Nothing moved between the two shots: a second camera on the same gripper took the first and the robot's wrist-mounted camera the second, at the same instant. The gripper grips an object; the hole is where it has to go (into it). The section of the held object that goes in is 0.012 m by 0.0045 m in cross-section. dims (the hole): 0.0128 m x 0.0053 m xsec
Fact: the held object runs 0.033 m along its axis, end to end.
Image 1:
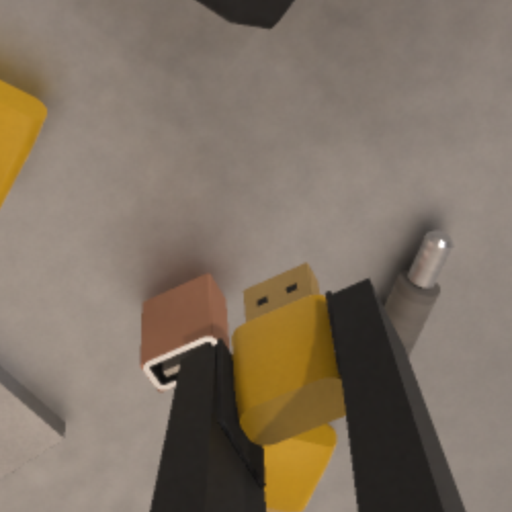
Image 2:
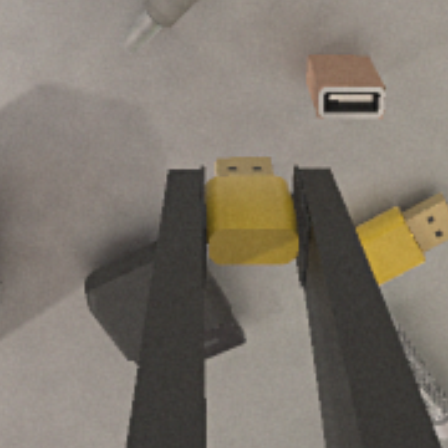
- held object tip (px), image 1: (280, 285)
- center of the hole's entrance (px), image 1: (185, 363)
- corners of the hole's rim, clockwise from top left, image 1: (148, 366), (209, 340), (222, 360), (161, 386)
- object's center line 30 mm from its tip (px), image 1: (295, 399)
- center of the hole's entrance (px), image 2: (351, 102)
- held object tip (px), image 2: (243, 165)
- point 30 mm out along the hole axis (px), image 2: (377, 164)
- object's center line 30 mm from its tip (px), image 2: (252, 239)
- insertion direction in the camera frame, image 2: [0.00, -0.49, 0.87]
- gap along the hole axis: 7.3 mm
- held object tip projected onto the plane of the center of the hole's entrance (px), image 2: (241, 151)
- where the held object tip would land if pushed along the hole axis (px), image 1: (276, 261)
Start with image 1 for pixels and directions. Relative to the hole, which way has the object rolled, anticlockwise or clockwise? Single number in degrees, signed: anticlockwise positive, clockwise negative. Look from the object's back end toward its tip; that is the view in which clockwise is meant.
0
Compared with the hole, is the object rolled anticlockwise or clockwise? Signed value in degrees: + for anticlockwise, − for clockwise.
0
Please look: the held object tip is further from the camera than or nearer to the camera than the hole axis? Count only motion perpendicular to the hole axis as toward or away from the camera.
nearer
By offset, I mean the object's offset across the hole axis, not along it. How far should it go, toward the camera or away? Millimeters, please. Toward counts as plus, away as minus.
-20.7 mm
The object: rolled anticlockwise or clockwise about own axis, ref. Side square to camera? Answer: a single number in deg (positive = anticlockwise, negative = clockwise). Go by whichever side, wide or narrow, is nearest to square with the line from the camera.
19
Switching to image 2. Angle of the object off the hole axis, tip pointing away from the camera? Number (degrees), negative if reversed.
0
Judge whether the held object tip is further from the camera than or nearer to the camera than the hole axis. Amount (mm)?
further, 4.8 mm
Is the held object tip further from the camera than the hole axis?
yes
